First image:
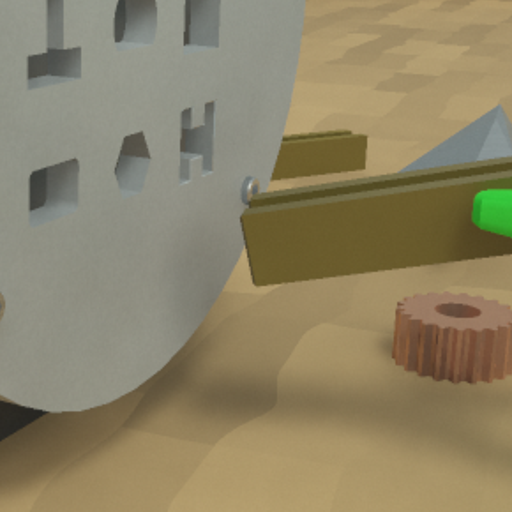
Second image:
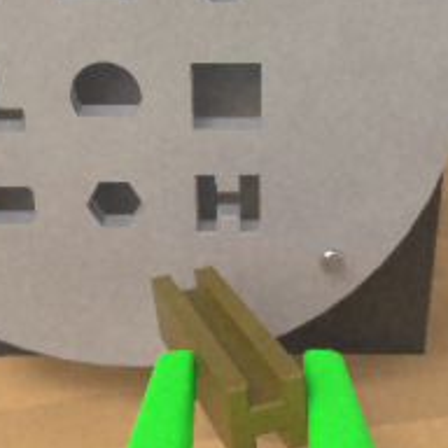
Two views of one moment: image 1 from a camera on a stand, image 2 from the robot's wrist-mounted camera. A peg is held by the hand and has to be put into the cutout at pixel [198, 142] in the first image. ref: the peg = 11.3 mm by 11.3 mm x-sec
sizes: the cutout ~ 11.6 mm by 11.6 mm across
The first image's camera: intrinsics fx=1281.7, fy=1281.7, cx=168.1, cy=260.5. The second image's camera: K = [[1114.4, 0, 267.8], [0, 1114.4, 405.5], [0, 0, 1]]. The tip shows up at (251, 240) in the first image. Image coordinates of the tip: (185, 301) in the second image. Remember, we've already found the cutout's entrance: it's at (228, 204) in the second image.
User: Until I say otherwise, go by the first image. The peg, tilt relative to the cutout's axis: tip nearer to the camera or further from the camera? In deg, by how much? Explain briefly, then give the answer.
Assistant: If it were straight, the peg would be seen about 67° from end-on
It's seen about 78° from end-on
Its back end leans 78 - 67 = 11° further from the camera, so its tip points nearer to the camera
=> Nearer, 11°

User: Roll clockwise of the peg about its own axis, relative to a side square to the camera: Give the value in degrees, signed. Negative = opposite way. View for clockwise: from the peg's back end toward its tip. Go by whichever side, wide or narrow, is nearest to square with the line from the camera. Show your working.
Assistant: Across its tip, its midline runs from (245, 208) to (258, 271)
Square to the camera, that would run from (247, 206) to (256, 273)
So it's rolled about 17° anticlockwise
=> -17

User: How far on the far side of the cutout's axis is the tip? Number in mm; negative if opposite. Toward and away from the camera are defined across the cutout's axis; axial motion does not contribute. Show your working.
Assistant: The first image: tip at (251, 240), cutout at (198, 142)
The second image: tip at (185, 301), cutout at (228, 204)
Let g be the gap along the axis, d the offset away from the first image's camera, and s the offset downward in the first image
s ≈ 13.8 mm
In the first image it looks 10.1 mm out along the axis: 0.9 g + 0.44 d - 0.02 s = 10.1
In the second image it looks -7.2 mm across the axis (right is positive): 0.98 d - 0.22 s = -7.2
Solving: g = 13.6 mm, d = -4.2 mm
=> -4.2

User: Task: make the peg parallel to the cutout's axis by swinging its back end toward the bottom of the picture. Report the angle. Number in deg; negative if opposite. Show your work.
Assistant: Tip at (251, 240)
30 mm back along its center line: (450, 212)
If it were straight, that would be at (442, 272)
The difference has a component of 59.9 px toward the top of the picture
At about 6.93 px/mm, that's 59.9 / 6.93 = 8.6 mm
Its back end leans asin(8.6 / 30) = 17° that way, so its tip points toward the bottom of the picture
=> 17

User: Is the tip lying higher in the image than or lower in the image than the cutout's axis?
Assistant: Lower

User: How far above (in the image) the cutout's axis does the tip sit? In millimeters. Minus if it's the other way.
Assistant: -13.8

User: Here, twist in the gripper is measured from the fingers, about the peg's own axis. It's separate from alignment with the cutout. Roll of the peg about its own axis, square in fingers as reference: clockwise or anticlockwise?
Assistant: Anticlockwise

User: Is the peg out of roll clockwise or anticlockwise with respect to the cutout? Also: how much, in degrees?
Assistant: Anticlockwise, 5°
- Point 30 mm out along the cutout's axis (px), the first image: (376, 166)
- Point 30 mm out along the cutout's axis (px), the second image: (225, 289)
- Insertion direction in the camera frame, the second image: [-0.02, -0.60, 0.80]
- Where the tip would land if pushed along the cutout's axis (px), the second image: (188, 263)
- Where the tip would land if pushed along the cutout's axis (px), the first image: (172, 226)

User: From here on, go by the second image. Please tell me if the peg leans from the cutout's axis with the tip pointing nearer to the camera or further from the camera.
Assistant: Further

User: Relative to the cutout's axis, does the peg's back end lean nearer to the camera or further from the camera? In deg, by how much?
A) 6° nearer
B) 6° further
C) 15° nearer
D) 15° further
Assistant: C

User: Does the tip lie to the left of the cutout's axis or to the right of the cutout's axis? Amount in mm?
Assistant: Left, 6.8 mm

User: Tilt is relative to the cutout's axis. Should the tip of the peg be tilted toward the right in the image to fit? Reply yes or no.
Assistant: yes

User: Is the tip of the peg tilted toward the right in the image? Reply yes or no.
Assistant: no

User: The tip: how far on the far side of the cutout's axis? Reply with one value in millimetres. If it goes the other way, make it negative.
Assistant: 12.8

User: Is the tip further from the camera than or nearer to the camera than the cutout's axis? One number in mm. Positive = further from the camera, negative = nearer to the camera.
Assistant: 12.8
